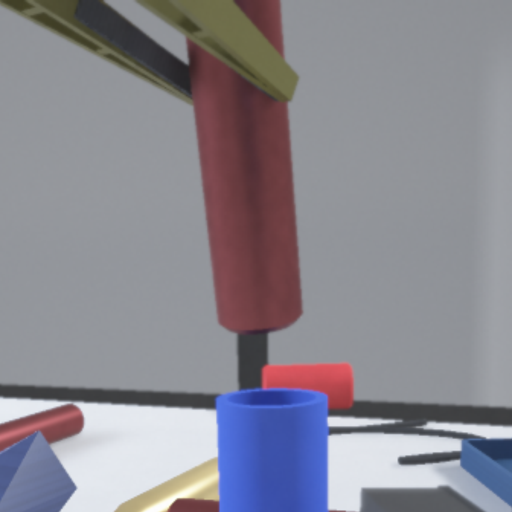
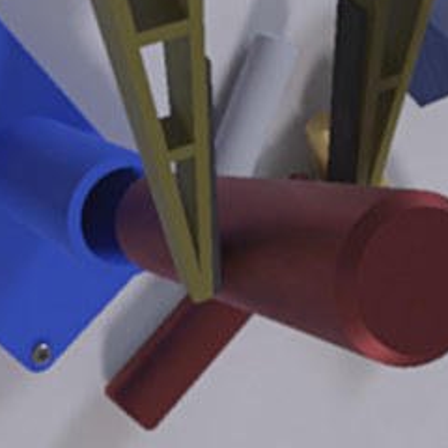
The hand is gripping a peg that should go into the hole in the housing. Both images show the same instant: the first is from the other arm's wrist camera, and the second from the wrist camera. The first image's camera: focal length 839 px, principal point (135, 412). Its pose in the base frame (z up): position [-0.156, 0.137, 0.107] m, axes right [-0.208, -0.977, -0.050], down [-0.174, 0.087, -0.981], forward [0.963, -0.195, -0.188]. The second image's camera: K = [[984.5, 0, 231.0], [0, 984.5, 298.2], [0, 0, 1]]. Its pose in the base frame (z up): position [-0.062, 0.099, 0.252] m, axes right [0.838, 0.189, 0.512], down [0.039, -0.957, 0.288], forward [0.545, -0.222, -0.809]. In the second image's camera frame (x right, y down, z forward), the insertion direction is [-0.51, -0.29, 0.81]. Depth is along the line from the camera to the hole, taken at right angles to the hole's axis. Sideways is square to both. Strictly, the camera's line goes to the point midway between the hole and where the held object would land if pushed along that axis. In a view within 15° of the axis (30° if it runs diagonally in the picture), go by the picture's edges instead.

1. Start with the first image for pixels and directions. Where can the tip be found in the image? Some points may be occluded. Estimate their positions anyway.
(260, 322)
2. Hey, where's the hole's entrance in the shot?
(271, 397)
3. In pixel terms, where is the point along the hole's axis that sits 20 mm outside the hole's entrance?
(269, 313)
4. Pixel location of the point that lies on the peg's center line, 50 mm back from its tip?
(239, 94)
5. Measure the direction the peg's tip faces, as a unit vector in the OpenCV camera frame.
[0.15, 0.91, 0.38]
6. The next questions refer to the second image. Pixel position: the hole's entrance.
(127, 216)
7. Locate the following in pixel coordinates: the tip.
(163, 222)
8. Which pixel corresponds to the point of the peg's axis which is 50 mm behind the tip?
(270, 247)
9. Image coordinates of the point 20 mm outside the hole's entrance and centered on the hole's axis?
(172, 240)
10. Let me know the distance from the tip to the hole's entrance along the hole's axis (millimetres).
18.1 mm
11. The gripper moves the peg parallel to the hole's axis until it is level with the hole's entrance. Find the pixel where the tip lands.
(123, 202)
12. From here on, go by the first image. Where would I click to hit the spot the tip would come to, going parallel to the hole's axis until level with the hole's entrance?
(262, 399)
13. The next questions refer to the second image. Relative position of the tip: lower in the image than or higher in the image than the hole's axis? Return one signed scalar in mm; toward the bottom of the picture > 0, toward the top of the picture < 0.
-2.2
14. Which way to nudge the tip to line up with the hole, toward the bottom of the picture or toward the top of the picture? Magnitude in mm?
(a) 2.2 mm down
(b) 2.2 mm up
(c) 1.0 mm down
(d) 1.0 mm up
a
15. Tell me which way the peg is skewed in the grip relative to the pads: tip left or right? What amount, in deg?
0.0 degrees
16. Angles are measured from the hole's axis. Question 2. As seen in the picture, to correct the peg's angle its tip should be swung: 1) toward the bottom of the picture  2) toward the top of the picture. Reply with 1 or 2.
2
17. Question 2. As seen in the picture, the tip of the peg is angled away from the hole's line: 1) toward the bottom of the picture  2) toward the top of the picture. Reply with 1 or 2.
1
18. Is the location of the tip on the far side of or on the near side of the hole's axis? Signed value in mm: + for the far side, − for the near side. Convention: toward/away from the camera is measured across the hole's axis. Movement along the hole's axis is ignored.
-2.3
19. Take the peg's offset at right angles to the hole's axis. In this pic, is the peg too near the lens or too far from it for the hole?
Too near
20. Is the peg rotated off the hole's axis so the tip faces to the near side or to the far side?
far side
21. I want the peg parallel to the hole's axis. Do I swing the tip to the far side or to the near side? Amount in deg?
near side, 12.5 degrees
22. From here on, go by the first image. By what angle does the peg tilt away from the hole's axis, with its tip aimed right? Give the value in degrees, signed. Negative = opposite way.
3.8
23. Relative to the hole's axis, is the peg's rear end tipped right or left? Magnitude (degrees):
left, 3.8 degrees
